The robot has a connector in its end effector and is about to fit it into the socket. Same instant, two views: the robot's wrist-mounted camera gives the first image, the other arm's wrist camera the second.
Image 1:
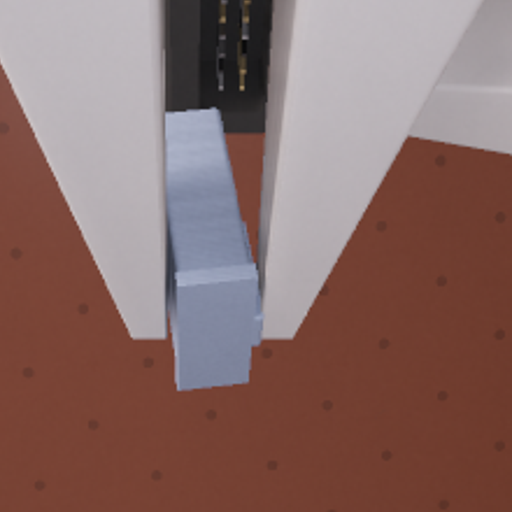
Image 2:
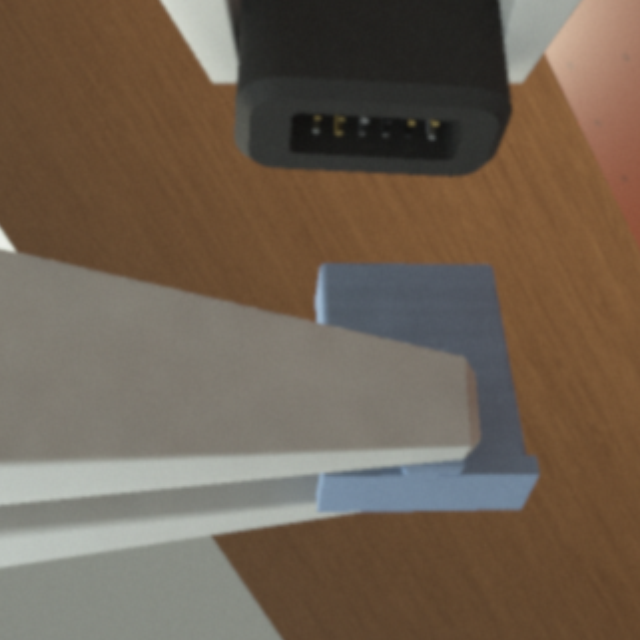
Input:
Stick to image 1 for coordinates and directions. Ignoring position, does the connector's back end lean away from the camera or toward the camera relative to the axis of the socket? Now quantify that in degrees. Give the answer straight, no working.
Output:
2 deg away
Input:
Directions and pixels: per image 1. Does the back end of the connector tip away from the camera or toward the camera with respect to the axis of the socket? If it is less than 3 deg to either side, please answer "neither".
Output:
neither
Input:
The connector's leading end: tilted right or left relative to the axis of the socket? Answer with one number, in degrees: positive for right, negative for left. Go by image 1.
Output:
-8
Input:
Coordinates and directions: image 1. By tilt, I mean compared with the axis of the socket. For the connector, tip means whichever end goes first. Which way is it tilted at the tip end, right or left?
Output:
left
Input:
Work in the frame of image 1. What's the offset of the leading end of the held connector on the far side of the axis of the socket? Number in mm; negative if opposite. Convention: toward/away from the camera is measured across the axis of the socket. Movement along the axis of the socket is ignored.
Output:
3.7
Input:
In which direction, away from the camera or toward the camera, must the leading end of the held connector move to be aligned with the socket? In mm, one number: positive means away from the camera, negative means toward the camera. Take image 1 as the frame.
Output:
-3.7
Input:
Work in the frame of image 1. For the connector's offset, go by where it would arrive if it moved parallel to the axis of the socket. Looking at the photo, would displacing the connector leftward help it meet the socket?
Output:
No
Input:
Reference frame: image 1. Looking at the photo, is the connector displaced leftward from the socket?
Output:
Yes
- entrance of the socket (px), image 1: [233, 54]
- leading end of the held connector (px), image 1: [184, 166]
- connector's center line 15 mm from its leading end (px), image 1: [201, 259]
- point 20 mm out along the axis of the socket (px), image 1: [237, 164]
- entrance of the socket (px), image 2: [375, 137]
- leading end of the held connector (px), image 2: [403, 282]
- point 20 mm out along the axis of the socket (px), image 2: [379, 281]
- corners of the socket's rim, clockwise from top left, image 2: [292, 112], [466, 121], [453, 161], [288, 153]
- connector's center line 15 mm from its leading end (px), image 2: [415, 393]
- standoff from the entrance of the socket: 16.8 mm
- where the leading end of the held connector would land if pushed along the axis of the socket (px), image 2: [398, 166]
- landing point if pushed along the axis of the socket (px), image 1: [184, 75]
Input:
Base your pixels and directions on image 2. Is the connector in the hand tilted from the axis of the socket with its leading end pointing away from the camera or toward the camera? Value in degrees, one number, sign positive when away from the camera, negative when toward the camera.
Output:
7
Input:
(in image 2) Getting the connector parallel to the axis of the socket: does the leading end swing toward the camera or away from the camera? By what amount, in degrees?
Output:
7 deg toward
